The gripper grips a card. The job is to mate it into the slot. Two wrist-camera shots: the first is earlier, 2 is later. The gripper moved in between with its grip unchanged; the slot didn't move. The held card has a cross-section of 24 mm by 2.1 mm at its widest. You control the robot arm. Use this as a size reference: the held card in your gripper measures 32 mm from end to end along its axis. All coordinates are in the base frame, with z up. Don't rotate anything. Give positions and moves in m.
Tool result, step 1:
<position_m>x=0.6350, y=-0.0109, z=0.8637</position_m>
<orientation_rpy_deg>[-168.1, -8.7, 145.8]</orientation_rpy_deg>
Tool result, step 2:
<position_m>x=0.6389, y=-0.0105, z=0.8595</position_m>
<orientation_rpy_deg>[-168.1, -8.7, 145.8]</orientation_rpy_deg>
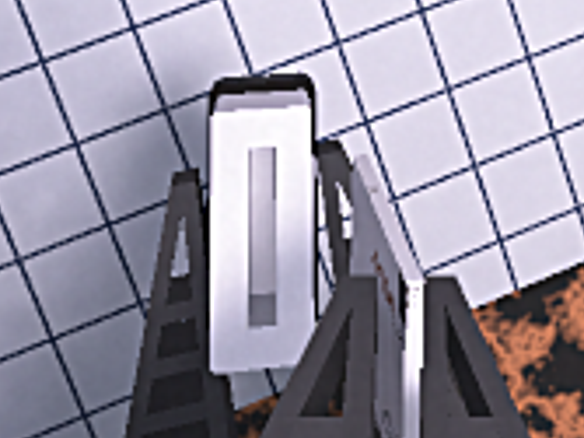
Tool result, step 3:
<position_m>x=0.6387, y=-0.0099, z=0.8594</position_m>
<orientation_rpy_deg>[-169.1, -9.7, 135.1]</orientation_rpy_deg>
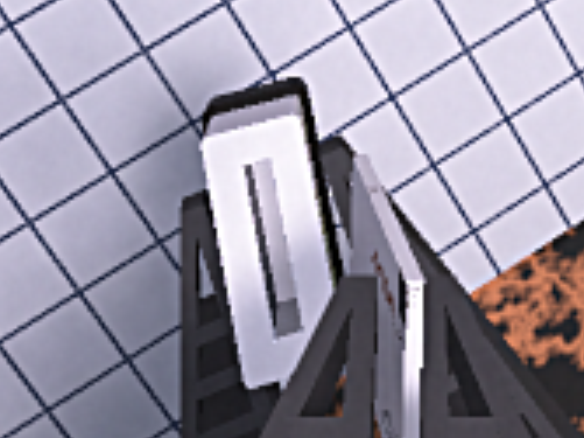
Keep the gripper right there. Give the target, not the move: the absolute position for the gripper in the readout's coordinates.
x=0.6387, y=-0.0099, z=0.8594
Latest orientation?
[-169.1, -9.7, 135.1]
